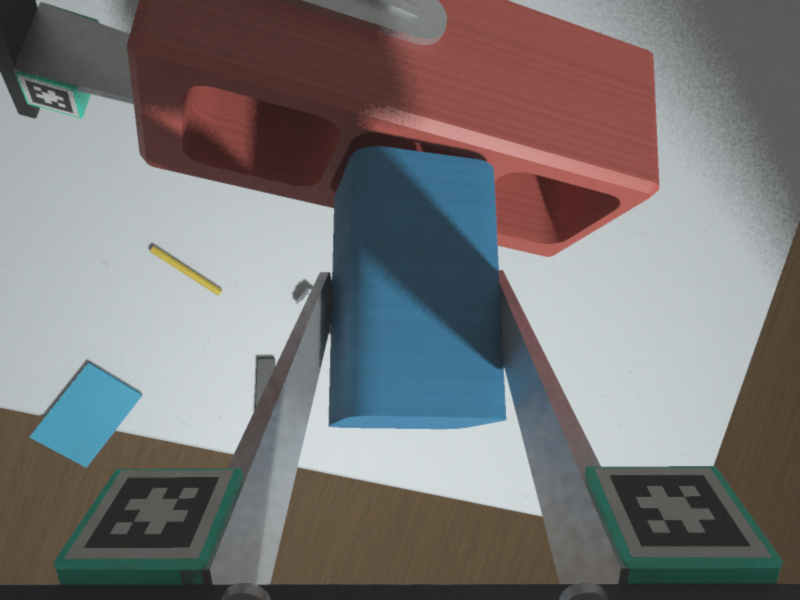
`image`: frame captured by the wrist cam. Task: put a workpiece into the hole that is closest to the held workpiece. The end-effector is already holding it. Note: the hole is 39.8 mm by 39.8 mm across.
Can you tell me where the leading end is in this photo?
[410, 186]

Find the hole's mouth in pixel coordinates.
[406, 179]

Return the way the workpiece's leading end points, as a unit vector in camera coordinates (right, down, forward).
[0.00, -0.96, 0.27]

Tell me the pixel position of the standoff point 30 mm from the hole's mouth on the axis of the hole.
[397, 275]

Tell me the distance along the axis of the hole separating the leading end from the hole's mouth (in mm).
5 mm

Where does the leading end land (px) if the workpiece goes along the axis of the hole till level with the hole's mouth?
[411, 172]

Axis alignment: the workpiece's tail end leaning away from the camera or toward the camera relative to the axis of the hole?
Away

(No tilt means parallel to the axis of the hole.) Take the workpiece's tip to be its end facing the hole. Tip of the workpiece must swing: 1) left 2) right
2

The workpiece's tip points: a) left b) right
a

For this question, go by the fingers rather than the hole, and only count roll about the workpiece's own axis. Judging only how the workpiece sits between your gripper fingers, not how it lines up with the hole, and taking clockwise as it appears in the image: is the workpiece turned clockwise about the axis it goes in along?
Yes

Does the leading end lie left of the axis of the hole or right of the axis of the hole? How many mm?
Right, 1 mm

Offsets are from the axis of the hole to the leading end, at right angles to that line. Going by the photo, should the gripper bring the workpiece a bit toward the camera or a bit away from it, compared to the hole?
A bit away from the camera, 5 mm.

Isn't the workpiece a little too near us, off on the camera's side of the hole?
Yes

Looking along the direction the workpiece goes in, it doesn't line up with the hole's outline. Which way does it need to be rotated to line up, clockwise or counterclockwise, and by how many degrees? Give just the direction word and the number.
clockwise 3

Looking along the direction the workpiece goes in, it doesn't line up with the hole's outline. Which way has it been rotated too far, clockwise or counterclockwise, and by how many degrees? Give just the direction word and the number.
counterclockwise 3

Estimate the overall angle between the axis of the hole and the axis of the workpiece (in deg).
6 deg
